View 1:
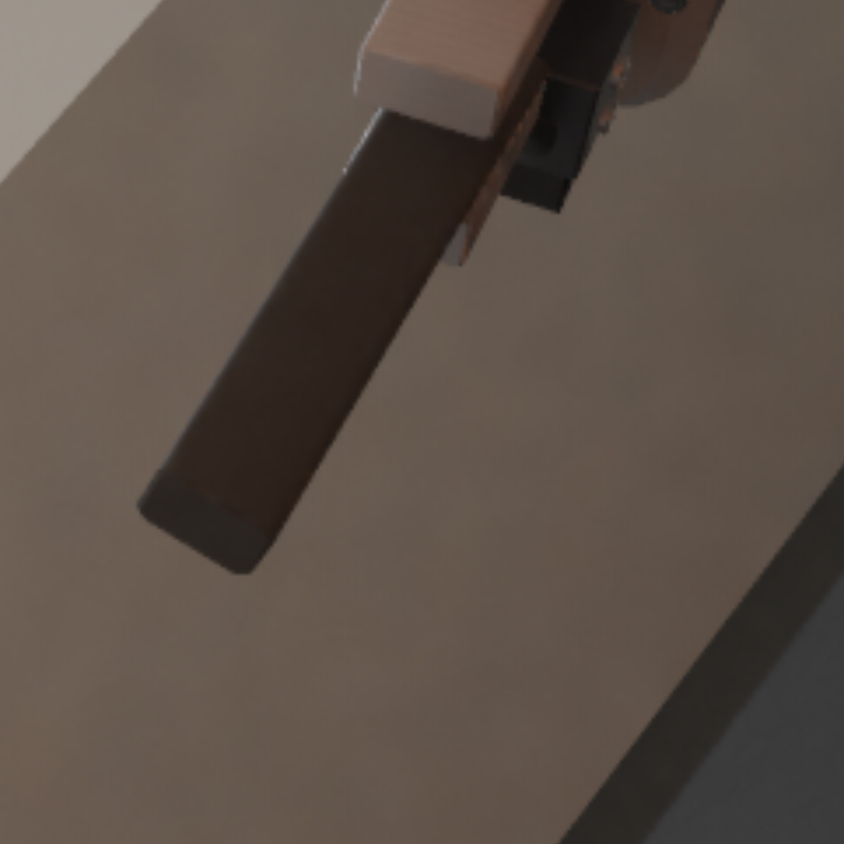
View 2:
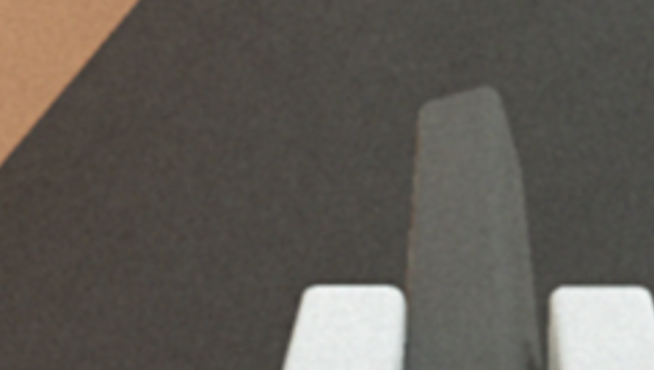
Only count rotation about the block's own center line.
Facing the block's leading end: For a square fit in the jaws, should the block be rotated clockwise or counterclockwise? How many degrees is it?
Counterclockwise, 15.7°
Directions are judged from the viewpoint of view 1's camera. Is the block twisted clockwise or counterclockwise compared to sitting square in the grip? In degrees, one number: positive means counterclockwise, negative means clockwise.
-15.7
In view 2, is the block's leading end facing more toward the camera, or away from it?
Away
